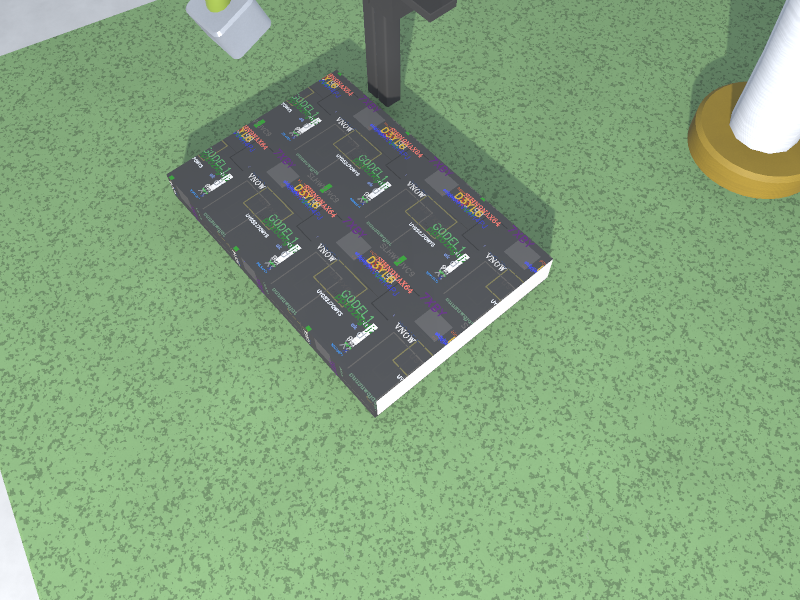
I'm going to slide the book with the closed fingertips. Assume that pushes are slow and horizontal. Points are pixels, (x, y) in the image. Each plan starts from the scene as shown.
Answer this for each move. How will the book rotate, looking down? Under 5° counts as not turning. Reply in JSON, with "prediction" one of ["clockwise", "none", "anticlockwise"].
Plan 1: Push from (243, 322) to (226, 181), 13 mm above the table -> {"prediction": "clockwise"}
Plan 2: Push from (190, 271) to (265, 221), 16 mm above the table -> {"prediction": "clockwise"}
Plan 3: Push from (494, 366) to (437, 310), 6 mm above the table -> {"prediction": "none"}
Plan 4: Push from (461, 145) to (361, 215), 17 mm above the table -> {"prediction": "none"}
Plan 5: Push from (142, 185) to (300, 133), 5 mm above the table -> {"prediction": "clockwise"}
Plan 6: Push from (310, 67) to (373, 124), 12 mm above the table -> {"prediction": "clockwise"}
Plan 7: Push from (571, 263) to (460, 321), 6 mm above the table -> {"prediction": "clockwise"}
